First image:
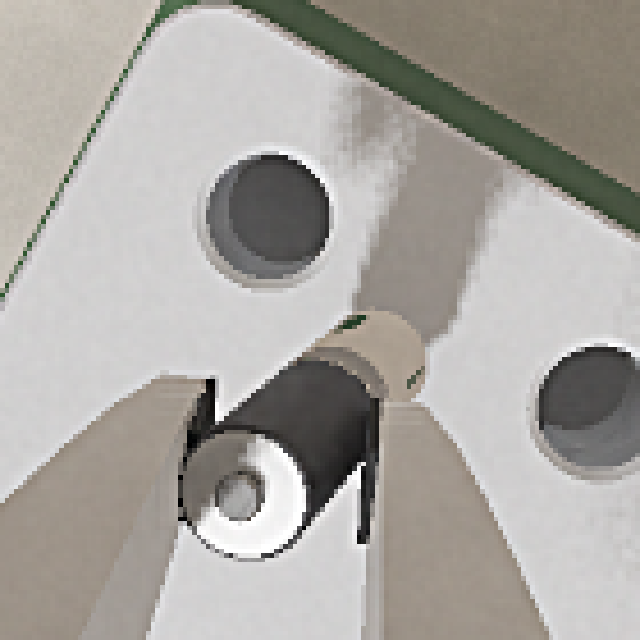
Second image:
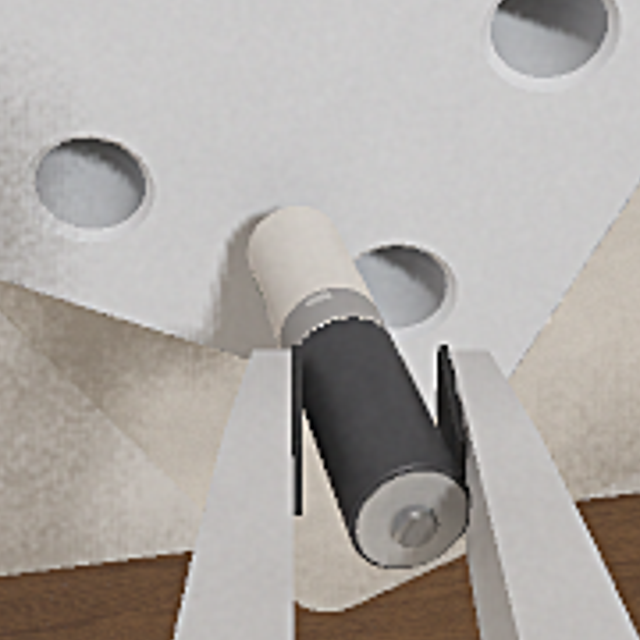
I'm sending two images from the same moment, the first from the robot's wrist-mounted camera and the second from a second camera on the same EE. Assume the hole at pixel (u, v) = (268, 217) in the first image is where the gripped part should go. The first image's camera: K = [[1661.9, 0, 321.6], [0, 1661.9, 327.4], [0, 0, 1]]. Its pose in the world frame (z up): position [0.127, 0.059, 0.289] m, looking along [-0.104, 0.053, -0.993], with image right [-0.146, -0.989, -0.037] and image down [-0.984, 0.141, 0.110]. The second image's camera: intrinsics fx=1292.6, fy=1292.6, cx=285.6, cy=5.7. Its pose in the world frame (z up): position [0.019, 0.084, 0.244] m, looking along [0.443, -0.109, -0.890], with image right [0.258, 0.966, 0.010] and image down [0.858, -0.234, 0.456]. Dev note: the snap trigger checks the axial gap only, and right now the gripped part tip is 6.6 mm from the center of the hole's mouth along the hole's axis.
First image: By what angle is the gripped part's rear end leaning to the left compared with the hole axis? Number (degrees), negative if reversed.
13
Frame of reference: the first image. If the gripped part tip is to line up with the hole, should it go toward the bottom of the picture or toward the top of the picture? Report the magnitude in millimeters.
Up, 13.8 mm
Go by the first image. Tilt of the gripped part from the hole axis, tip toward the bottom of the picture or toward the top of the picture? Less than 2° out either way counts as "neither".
Up
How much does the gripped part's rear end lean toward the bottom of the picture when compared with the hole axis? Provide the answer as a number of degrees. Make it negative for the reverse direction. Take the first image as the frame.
6
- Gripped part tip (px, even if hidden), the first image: (376, 361)
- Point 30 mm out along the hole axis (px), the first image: (243, 233)
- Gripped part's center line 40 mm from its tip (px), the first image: (257, 478)
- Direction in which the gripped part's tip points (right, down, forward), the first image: [0.25, -0.20, 0.95]
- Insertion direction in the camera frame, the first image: [0.04, -0.11, 0.99]
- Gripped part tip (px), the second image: (292, 246)
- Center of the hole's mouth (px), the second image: (395, 294)
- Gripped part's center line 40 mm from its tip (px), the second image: (398, 487)
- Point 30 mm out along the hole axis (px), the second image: (420, 489)
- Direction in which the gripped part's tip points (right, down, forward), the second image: [-0.22, -0.33, 0.92]
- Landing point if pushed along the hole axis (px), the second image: (291, 210)
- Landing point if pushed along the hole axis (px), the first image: (376, 352)
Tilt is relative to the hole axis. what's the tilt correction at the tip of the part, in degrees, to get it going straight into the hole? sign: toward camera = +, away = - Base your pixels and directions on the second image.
+6°
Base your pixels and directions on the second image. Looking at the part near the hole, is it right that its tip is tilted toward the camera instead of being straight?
No
